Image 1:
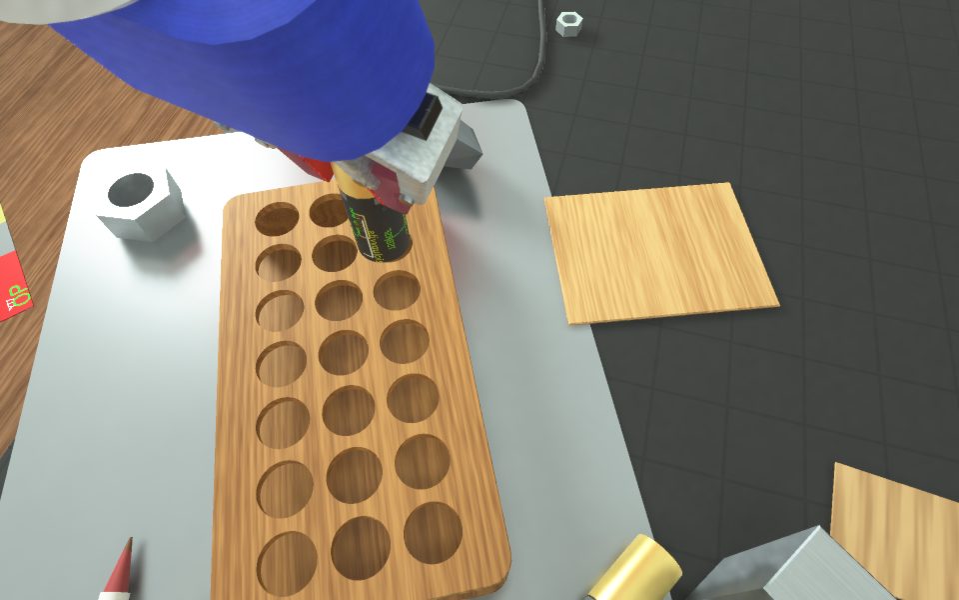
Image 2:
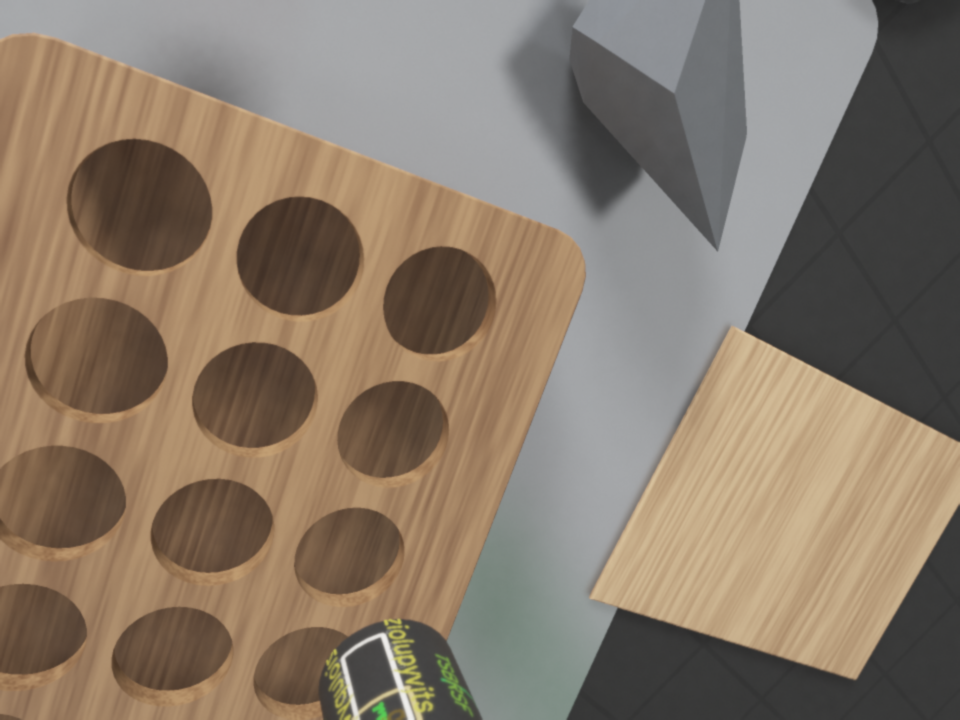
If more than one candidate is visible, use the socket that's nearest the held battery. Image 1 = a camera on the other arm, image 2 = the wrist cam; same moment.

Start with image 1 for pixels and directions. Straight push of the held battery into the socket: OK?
Yes. It's lined up and straight, so guide it straight in.
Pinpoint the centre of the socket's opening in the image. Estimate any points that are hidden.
(396, 289)
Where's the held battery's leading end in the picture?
(383, 241)
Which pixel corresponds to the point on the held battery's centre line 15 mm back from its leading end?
(377, 217)
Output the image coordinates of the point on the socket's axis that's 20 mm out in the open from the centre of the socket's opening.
(390, 265)
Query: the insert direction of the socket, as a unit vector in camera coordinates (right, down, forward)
[0.01, 0.51, 0.86]
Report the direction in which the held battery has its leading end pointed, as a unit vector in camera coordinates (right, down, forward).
[0.01, 0.50, 0.86]
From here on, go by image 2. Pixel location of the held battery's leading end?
(387, 678)
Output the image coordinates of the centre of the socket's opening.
(350, 558)
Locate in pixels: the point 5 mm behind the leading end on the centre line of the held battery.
(394, 699)
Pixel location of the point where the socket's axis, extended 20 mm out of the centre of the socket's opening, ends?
(368, 615)
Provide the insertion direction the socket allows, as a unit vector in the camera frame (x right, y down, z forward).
[-0.30, -0.28, 0.91]
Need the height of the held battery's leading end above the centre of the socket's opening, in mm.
37.2
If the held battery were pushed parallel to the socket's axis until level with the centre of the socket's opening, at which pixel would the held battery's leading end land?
(349, 557)
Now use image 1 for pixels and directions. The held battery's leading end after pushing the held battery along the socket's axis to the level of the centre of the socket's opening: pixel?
(396, 289)
